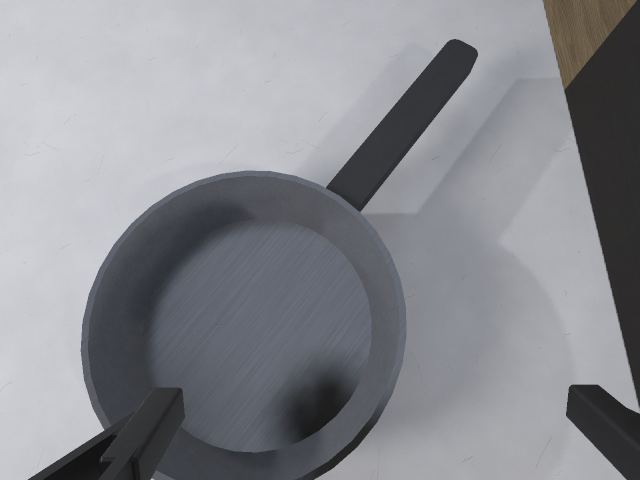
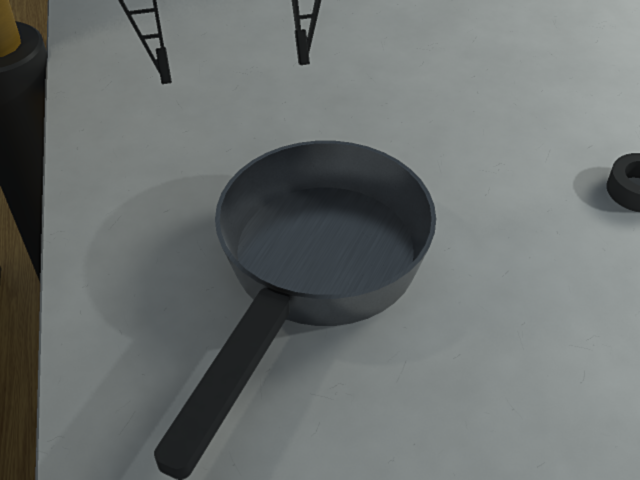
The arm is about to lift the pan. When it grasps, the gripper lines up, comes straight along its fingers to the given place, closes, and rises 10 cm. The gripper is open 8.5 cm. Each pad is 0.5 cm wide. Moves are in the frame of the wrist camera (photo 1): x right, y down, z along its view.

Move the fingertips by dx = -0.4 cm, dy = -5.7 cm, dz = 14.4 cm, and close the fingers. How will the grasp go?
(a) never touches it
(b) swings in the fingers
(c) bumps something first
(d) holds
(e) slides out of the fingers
b

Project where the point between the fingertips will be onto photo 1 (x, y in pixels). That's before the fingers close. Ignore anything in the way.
[333, 203]
